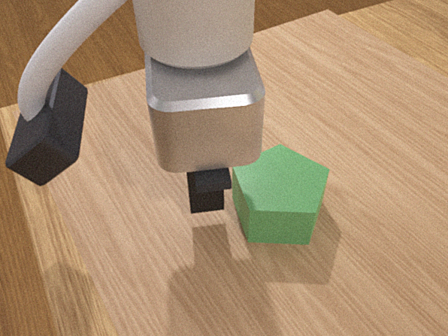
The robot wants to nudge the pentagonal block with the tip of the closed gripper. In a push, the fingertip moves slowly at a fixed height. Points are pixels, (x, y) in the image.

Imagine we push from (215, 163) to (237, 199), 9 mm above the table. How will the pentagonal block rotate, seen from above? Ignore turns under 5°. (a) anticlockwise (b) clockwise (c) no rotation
a

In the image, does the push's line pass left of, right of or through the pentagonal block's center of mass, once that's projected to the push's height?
Left of it

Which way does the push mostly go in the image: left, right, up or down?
down
